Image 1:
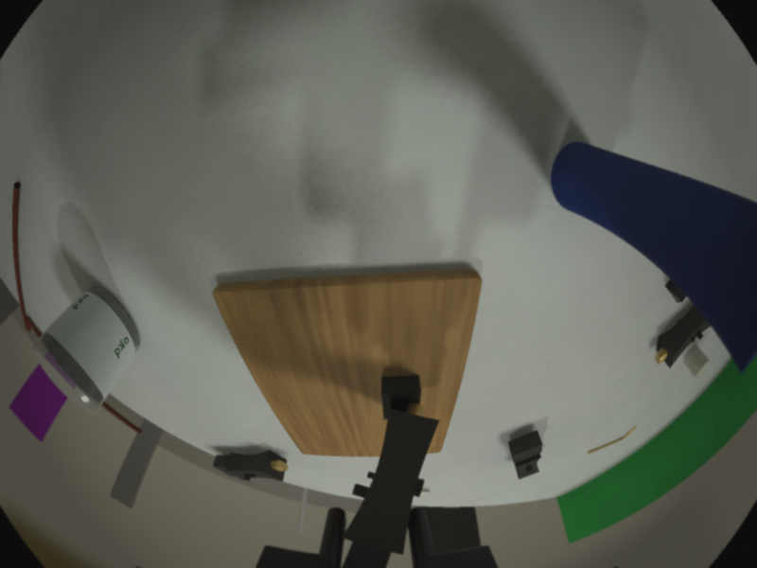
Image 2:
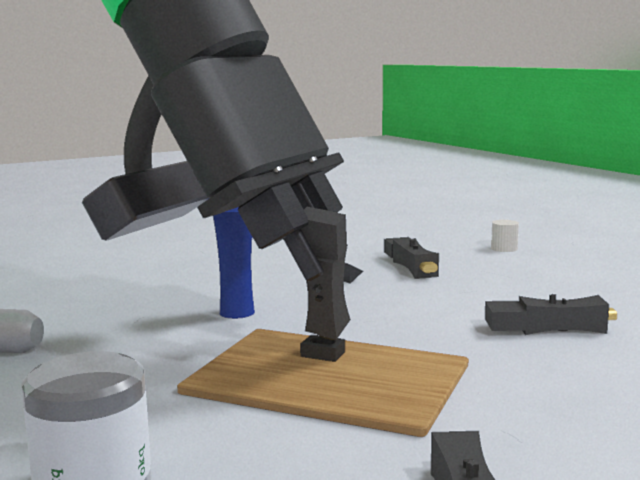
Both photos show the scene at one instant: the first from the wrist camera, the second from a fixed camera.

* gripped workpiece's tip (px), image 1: (416, 409)
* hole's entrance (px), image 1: (401, 406)
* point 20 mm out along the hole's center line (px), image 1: (404, 457)
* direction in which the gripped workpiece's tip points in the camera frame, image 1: [0.30, -0.59, 0.75]
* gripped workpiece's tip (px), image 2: (328, 335)
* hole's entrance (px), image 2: (322, 341)
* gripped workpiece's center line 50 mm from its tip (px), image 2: (323, 249)
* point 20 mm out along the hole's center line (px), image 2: (322, 301)
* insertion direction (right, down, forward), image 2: [0.01, 0.97, 0.24]
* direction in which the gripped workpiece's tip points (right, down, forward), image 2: [0.05, 0.85, 0.53]
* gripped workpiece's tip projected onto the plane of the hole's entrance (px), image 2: (328, 337)
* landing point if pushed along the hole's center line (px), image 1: (415, 406)
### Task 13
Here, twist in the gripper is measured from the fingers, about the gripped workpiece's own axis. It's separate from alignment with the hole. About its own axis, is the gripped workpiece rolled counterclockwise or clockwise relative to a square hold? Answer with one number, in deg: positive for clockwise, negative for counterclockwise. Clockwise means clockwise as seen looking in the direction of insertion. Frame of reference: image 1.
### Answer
-1
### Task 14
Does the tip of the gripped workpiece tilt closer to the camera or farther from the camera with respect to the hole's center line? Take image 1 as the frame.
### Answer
closer
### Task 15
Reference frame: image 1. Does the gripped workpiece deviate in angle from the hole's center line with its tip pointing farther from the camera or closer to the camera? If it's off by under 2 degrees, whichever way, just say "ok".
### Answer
closer
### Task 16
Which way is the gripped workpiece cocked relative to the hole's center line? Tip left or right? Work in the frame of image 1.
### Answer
right
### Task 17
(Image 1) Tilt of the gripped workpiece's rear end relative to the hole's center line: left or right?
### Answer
left
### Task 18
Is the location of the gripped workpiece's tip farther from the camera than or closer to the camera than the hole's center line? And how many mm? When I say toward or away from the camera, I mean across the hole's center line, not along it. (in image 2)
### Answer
farther, 4.4 mm
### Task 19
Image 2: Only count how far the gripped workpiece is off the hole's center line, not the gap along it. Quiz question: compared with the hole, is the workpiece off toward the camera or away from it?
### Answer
Away from it
